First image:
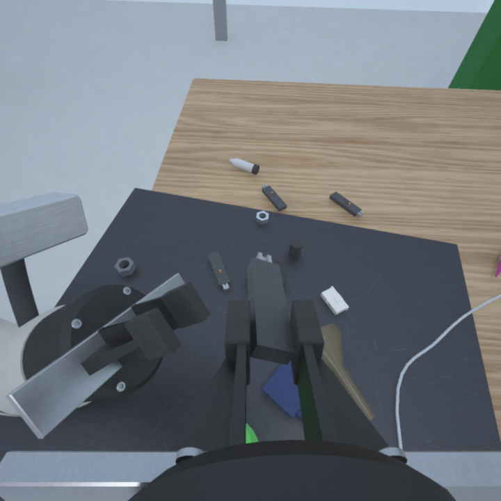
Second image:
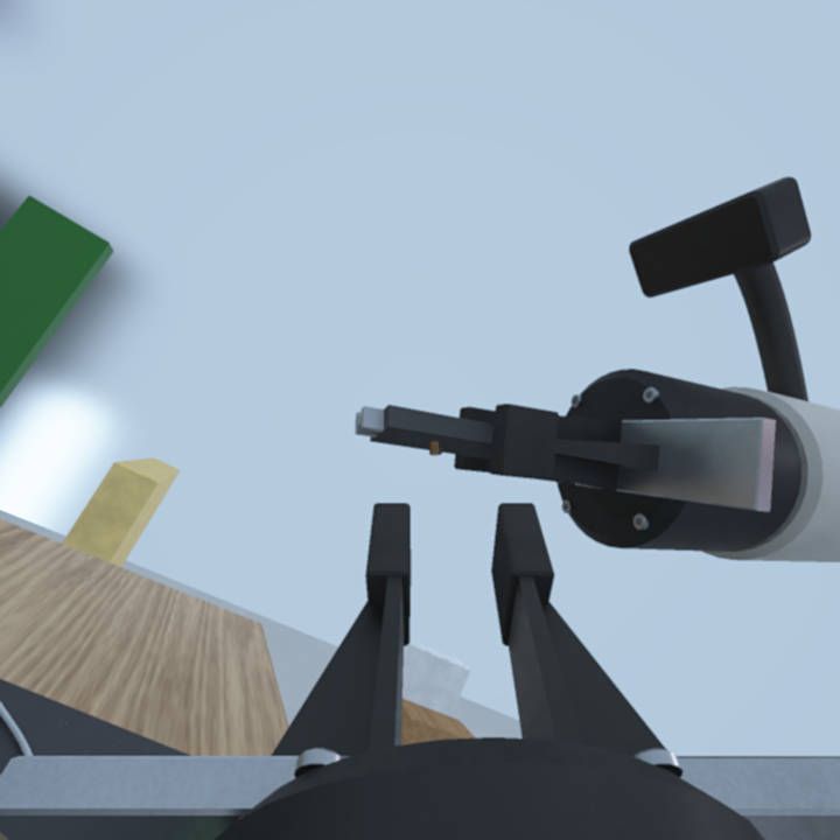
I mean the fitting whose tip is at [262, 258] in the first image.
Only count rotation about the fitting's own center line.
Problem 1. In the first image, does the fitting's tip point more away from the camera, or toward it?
away

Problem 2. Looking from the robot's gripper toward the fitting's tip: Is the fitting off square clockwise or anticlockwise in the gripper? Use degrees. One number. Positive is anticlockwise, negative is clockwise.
-20.0
